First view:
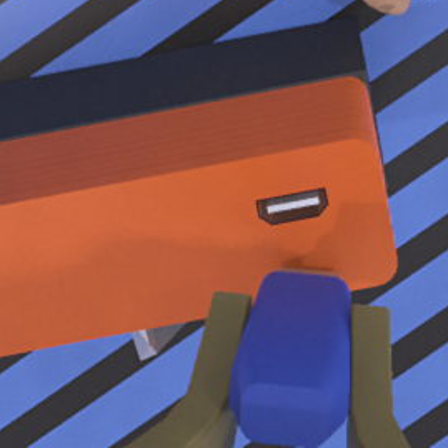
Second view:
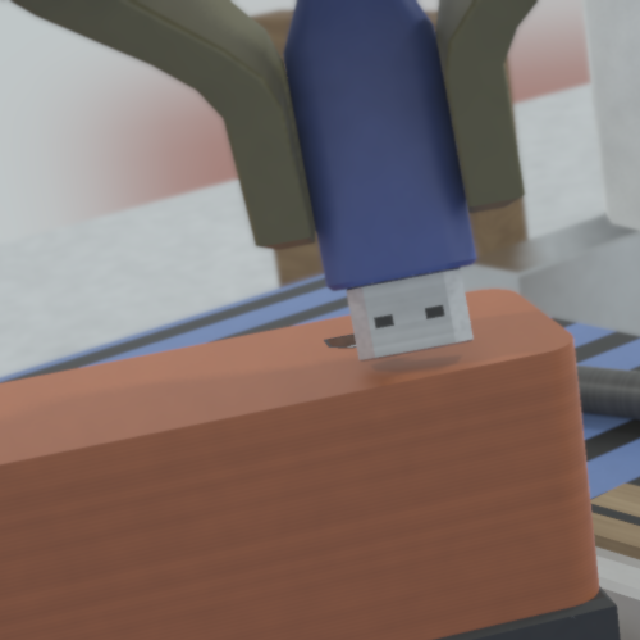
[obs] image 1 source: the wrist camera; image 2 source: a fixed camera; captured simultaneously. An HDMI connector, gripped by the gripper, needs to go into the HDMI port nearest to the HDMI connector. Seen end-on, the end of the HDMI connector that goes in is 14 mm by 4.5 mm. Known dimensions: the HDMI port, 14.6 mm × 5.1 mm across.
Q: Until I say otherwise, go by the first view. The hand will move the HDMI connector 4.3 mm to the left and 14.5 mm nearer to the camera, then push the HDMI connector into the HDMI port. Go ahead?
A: Not yet. Swing the HDMI connector's tail end 3.6° to the right and 16.0° further from the camera, pivoting on its tip. Turn it 13.8° anticlockwise, as seen from its tail end. Then make that move, and slide it straight in.
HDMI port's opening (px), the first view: (292, 207)
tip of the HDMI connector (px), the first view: (308, 281)
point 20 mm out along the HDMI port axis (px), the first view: (286, 275)
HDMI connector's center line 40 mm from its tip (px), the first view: (287, 399)
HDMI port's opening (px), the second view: (385, 334)
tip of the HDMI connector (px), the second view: (416, 351)
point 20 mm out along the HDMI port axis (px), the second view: (364, 182)
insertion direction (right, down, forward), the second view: [0.13, 0.94, 0.32]
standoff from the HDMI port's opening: 1.7 mm
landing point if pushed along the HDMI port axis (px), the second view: (418, 365)
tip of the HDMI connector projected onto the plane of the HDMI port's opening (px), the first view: (308, 275)
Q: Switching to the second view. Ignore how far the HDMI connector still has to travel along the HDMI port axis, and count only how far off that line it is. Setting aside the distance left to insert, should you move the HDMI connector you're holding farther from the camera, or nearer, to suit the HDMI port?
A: Farther
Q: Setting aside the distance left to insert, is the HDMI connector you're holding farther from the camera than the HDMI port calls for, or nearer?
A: Nearer
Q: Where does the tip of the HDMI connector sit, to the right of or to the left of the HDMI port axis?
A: right
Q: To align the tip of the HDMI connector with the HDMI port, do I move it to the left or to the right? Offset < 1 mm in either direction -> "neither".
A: left
